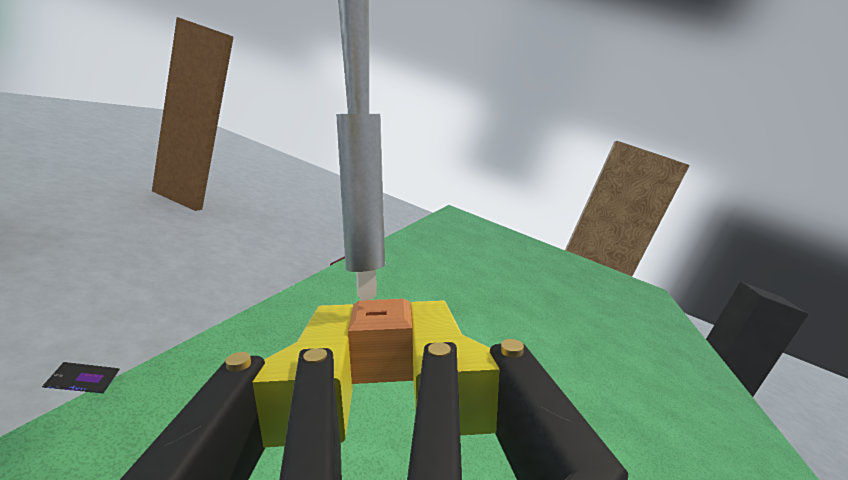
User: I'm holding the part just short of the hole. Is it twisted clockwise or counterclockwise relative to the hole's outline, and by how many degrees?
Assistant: Counterclockwise, 23 degrees.
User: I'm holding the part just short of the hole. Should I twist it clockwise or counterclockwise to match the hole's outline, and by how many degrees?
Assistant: Clockwise, 23 degrees.
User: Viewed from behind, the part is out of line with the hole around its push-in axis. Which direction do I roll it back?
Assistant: Clockwise
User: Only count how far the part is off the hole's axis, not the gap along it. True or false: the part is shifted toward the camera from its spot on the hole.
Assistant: False
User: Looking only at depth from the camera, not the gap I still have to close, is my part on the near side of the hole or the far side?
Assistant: It's on the far side.
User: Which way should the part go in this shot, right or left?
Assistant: It should go right.
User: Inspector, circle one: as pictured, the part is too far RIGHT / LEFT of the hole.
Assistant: Left
